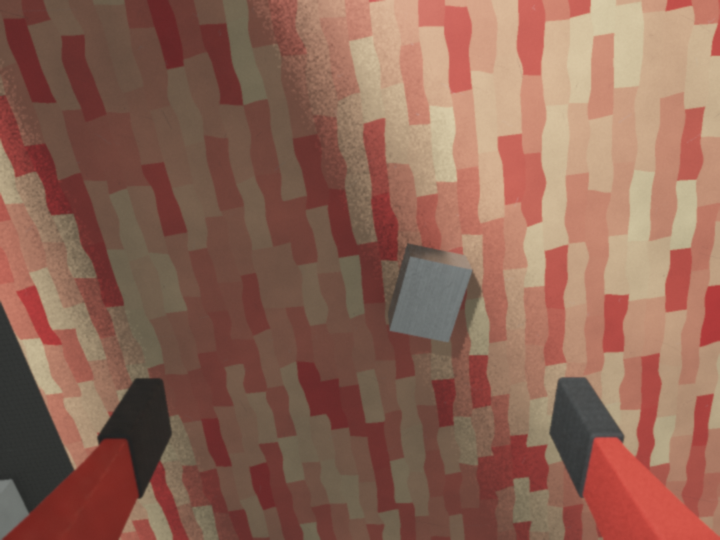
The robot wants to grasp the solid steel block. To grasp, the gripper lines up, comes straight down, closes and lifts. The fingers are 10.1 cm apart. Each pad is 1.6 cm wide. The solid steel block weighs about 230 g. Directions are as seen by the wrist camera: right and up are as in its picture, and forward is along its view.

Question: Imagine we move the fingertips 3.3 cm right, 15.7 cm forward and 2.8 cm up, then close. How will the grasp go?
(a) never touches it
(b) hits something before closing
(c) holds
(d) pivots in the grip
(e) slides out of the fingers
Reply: c

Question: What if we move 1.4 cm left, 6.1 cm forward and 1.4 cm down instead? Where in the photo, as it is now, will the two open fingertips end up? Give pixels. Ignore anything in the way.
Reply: (186, 403) and (457, 402)

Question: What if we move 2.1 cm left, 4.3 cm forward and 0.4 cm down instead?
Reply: (151, 387) and (448, 386)

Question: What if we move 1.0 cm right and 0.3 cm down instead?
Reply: (204, 419) and (589, 418)

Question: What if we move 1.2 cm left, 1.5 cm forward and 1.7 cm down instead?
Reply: (144, 453) and (492, 452)

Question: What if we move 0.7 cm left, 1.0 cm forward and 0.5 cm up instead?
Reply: (154, 380) and (515, 379)

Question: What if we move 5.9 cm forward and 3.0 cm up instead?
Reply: (223, 286) and (497, 285)

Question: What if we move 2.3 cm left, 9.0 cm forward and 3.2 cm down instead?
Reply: (187, 428) and (424, 428)

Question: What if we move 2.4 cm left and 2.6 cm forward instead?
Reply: (118, 386) and (444, 385)
